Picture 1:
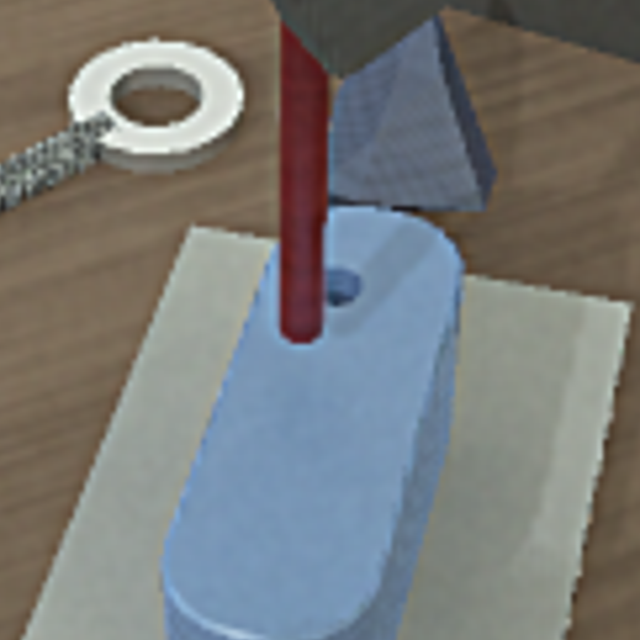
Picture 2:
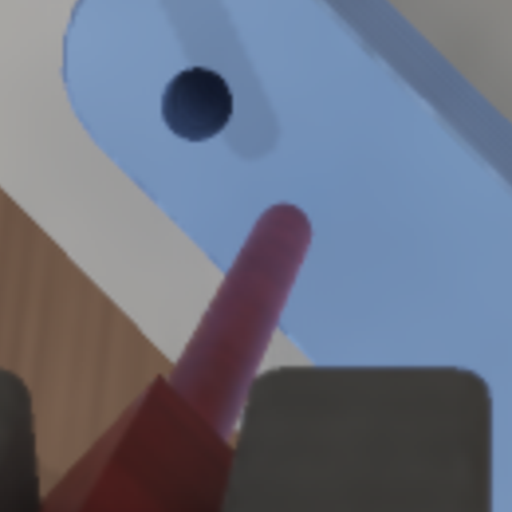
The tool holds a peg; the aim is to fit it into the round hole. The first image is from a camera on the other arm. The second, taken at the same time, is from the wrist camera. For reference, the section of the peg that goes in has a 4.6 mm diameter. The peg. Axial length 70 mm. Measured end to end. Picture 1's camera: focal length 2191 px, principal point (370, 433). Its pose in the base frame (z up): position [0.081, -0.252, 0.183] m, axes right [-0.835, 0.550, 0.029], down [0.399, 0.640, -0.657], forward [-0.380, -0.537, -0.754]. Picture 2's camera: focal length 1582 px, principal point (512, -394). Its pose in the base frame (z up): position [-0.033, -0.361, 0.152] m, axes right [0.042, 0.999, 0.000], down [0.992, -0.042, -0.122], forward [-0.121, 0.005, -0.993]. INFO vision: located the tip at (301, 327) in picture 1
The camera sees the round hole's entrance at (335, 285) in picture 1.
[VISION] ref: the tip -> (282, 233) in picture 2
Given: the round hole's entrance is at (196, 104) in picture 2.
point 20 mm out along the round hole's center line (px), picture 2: (139, 160)
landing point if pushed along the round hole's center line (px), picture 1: (300, 363)
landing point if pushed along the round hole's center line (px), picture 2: (292, 215)
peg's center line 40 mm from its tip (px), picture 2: (180, 443)

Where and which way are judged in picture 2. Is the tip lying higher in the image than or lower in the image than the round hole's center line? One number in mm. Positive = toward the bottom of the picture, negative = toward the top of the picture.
8.7

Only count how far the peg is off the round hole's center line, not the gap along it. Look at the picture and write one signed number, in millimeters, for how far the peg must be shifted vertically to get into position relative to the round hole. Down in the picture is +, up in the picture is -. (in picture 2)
-8.7 mm
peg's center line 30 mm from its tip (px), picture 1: (304, 97)
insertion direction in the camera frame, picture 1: [-0.03, 0.66, 0.75]
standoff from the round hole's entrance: 5.3 mm
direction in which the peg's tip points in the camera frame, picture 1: [-0.03, 0.65, 0.76]

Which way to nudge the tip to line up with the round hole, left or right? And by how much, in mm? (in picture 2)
left, 7.9 mm
